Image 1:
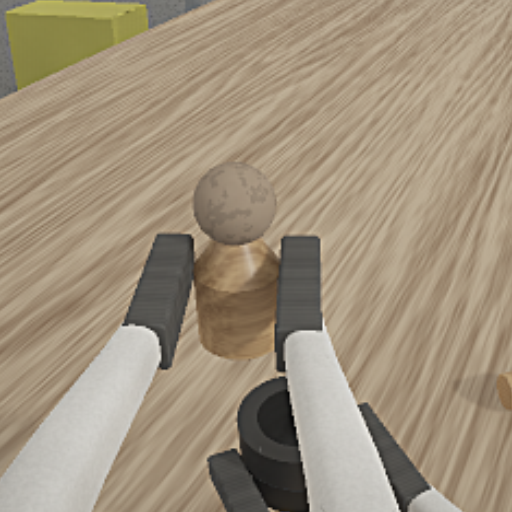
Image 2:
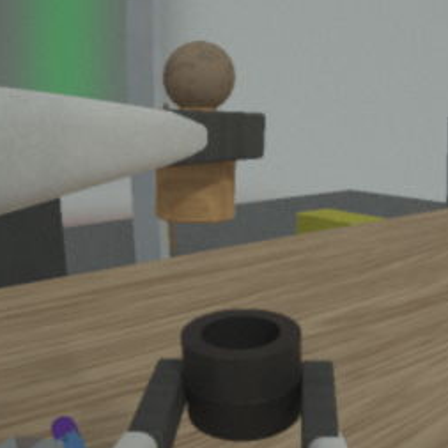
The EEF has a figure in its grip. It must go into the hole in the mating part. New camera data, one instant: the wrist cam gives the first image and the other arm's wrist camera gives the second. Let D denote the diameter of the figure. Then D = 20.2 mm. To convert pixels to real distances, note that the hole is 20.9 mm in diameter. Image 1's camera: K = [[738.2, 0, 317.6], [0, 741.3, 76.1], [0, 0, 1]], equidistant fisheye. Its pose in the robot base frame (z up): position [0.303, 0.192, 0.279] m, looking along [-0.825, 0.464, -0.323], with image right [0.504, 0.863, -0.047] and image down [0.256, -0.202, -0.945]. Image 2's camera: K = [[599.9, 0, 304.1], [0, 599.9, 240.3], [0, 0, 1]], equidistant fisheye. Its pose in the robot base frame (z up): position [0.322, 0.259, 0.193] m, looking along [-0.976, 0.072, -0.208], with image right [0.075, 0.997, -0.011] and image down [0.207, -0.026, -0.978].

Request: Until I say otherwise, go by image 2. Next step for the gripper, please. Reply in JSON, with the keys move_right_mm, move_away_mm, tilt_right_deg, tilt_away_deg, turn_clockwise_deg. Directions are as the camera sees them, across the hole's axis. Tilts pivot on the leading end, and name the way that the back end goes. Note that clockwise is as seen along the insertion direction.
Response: {"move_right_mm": 10.4, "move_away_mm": -6.9, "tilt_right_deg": -3, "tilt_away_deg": -4, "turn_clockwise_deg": 0}
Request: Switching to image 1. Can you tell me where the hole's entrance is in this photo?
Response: [296, 416]
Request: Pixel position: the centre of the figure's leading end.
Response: [241, 335]
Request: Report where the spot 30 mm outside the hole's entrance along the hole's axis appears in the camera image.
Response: [294, 333]
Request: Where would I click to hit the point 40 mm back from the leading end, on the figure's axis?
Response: [233, 183]
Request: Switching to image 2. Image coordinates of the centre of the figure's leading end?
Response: [194, 216]
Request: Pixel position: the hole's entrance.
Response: [240, 331]
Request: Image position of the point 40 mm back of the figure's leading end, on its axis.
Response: [200, 58]
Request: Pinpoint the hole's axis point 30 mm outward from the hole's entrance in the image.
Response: [236, 219]
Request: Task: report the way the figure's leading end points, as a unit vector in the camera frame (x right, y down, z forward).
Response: [-0.05, 0.98, 0.20]
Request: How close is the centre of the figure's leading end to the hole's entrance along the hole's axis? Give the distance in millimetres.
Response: 29 mm
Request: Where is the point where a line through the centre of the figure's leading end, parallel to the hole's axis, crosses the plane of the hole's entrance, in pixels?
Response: [200, 323]
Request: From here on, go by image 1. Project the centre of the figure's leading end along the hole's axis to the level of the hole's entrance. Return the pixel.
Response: [249, 416]
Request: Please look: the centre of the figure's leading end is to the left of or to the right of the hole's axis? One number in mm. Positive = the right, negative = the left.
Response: -12
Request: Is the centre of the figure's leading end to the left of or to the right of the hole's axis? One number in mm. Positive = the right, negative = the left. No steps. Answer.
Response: -12
